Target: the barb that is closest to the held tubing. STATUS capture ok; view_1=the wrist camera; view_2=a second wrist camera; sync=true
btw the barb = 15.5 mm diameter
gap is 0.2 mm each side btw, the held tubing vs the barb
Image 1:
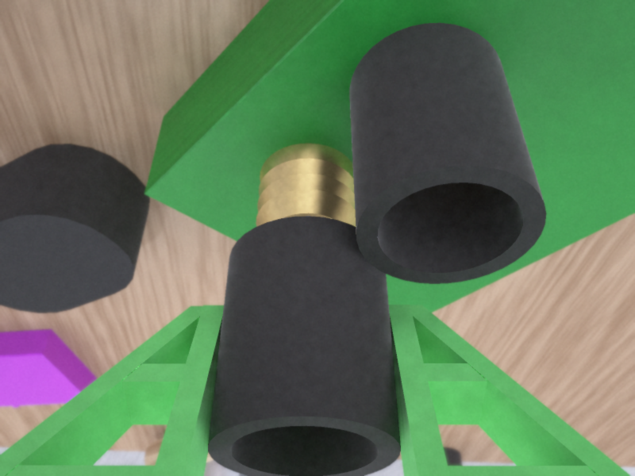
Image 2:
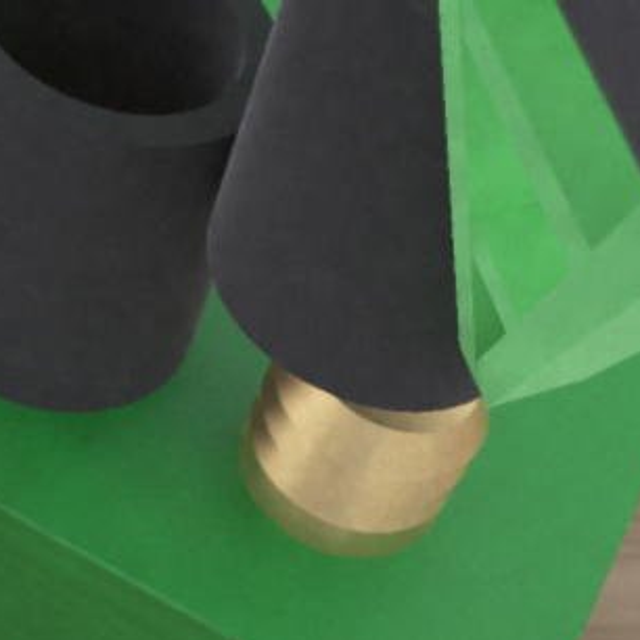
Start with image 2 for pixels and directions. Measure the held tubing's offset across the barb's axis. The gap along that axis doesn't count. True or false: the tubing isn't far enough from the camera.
True
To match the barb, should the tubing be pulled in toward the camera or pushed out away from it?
Pushed out
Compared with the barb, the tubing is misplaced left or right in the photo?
Left
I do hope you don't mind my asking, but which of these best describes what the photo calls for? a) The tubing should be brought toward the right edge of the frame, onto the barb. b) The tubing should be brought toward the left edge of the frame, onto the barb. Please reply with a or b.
a
